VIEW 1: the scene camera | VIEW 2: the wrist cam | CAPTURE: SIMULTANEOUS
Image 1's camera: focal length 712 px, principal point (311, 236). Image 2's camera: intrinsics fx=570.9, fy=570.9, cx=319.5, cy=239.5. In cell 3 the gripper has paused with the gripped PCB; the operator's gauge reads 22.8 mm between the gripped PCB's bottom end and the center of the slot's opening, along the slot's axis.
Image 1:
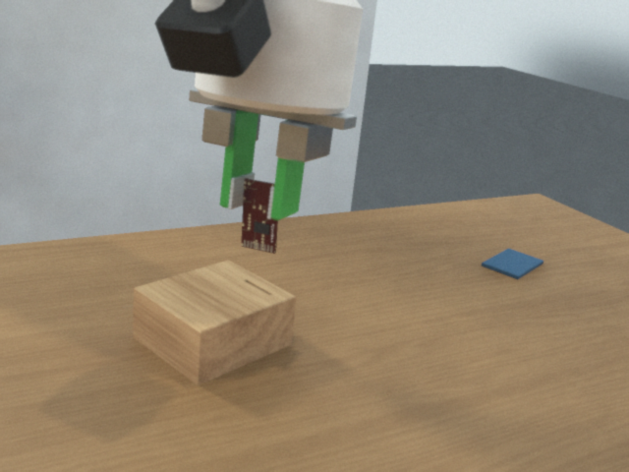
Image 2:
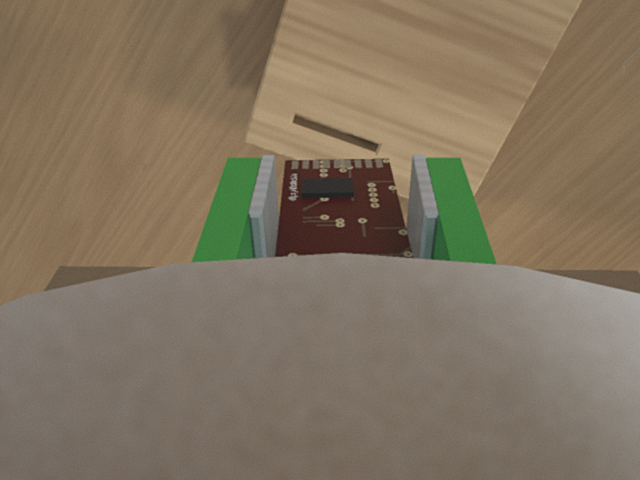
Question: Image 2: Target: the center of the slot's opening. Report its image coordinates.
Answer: (335, 134)
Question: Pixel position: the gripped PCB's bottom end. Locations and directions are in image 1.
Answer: (258, 249)
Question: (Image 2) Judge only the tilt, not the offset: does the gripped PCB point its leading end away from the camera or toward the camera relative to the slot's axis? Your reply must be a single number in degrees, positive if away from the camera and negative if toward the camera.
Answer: -3
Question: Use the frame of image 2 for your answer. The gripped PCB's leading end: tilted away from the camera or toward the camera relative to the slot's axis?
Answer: toward
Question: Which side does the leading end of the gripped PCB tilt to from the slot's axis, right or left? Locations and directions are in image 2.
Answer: left
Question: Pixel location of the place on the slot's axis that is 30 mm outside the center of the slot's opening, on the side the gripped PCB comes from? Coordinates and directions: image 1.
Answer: (262, 236)
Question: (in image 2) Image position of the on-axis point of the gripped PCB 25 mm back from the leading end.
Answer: (341, 231)
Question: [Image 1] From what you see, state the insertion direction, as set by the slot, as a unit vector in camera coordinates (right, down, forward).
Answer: [-0.10, 0.92, 0.37]
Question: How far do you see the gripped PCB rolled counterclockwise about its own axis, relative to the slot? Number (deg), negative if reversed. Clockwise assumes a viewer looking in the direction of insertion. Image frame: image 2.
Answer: 20
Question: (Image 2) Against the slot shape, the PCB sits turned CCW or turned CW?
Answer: CCW
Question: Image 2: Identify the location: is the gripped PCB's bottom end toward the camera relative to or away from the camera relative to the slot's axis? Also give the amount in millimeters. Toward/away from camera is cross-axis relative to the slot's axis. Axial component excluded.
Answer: toward, 2 mm
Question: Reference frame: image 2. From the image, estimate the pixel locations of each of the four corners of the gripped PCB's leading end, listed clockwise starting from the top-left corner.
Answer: (285, 159), (388, 158), (388, 165), (285, 167)
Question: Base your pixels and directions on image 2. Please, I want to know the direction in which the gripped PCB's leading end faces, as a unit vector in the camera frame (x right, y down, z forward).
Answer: [-0.01, -0.55, 0.84]
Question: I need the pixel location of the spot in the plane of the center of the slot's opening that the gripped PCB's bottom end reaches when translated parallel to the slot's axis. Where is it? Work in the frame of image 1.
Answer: (255, 288)
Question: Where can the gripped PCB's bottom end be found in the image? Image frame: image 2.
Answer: (336, 162)
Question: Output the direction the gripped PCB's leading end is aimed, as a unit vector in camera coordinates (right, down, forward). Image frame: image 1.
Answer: [-0.07, 0.95, 0.31]
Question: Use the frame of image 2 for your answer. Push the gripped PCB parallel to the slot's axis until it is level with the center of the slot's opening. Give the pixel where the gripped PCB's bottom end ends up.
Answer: (339, 124)
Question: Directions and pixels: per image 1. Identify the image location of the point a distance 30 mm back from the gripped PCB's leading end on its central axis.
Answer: (261, 195)
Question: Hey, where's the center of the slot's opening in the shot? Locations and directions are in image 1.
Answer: (258, 286)
